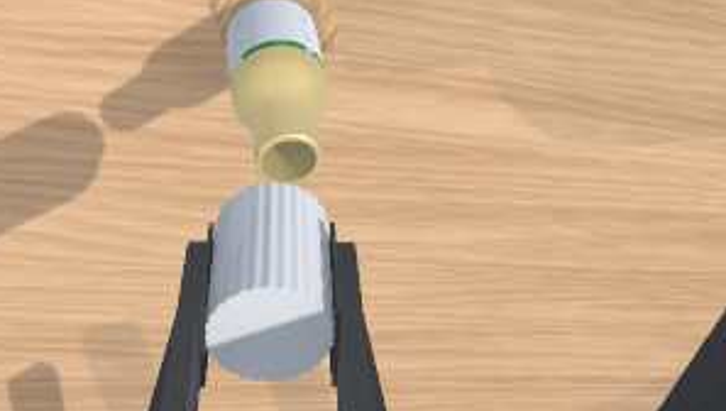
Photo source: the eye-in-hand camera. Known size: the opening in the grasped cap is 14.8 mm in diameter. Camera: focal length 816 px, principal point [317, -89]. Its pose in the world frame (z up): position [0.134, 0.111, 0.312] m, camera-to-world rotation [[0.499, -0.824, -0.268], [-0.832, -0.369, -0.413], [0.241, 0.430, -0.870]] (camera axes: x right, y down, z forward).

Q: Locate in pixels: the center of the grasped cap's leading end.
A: [272, 226]
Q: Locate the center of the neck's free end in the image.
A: [289, 161]
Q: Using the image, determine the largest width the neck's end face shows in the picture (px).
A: 68
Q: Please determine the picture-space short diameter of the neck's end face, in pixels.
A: 50
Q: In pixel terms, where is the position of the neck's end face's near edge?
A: [286, 136]
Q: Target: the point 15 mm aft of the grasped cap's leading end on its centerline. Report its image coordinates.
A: [270, 296]
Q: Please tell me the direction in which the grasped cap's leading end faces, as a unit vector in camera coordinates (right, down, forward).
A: [-0.03, -0.38, 0.92]
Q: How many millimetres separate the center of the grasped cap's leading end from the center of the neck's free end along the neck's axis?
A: 12.3 mm
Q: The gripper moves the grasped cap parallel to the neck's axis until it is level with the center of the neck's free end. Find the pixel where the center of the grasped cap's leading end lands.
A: [266, 174]
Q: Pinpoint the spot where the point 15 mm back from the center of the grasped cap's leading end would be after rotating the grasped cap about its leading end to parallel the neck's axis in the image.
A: [280, 302]
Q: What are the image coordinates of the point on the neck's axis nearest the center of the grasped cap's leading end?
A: [296, 213]
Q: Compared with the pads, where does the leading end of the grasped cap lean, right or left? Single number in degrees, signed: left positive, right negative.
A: 0
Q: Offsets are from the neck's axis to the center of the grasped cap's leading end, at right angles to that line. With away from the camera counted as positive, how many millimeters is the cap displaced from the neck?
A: 2.4 mm
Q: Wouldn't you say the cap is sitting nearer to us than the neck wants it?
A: No
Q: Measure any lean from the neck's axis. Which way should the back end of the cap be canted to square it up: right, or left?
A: It should be canted right.
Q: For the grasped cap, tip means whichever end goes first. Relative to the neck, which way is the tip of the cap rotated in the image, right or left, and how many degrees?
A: Right, 5 degrees
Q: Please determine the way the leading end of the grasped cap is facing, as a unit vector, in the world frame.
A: [0.05, -0.21, -0.98]
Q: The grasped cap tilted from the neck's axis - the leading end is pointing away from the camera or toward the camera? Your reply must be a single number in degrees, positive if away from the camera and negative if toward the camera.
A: +6
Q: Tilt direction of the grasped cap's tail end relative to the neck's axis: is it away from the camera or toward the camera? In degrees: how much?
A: 6° toward
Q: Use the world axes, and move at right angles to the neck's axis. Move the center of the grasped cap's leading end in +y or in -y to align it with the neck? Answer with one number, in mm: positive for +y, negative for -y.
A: -2.2
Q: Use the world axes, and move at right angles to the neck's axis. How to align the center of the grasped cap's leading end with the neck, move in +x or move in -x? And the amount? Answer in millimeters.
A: 4.4 mm +x
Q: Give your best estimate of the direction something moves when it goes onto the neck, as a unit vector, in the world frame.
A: [0.08, -0.08, -0.99]
